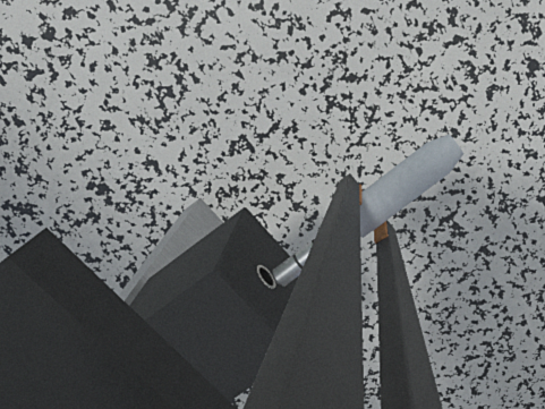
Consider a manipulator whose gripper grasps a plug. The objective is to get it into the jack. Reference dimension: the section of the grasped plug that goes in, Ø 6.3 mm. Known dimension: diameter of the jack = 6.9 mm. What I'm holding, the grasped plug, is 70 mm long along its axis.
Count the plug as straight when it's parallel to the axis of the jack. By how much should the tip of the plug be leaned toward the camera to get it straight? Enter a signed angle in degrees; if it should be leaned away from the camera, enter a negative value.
-3°
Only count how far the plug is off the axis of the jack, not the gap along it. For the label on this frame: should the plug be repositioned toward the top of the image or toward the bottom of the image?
Top
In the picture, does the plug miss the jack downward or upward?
It misses downward in the picture.
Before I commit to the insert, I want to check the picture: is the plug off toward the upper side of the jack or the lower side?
It's off toward the lower side in the picture.
